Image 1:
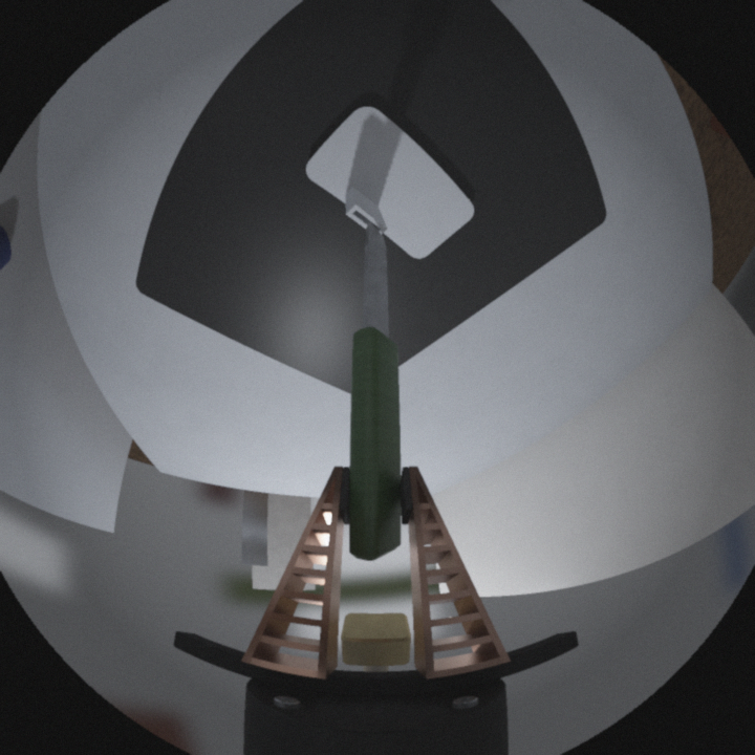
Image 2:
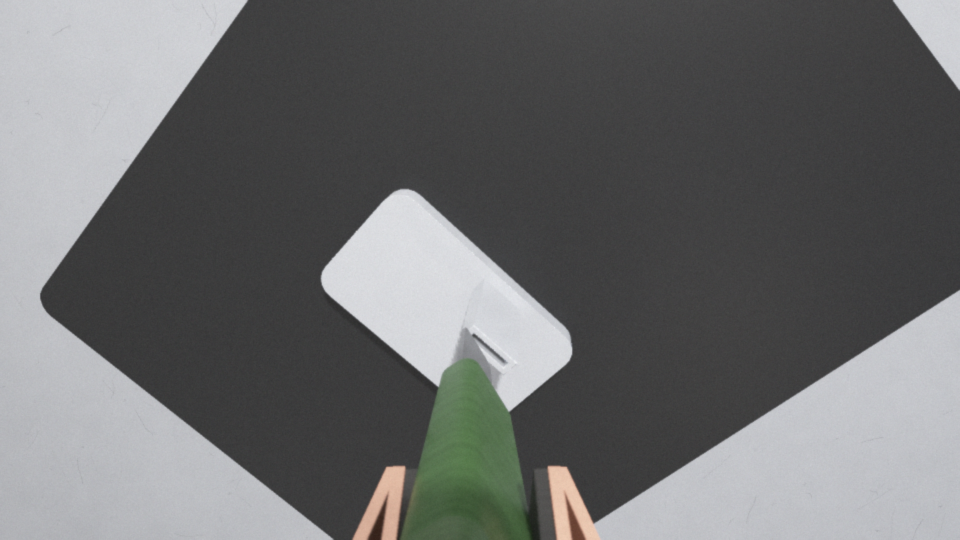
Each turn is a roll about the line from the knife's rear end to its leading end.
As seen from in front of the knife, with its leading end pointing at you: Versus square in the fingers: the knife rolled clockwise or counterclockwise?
Clockwise
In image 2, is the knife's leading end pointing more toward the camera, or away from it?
Away
